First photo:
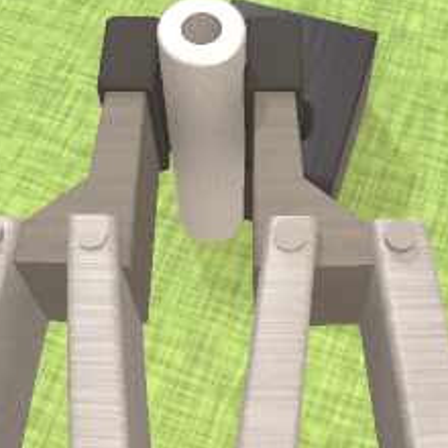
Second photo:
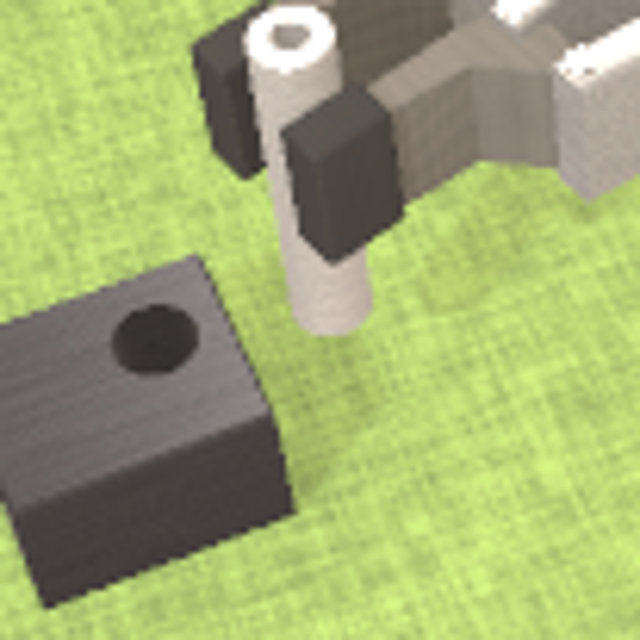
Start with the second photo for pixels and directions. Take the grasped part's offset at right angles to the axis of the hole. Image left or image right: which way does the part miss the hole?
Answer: Image right
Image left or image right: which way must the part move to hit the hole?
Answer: Image left
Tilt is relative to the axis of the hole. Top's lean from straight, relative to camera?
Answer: 2° away from the camera.
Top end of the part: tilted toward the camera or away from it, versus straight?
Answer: Away
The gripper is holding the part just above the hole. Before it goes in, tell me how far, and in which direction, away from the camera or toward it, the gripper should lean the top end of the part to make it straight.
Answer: 2 degrees, toward the camera
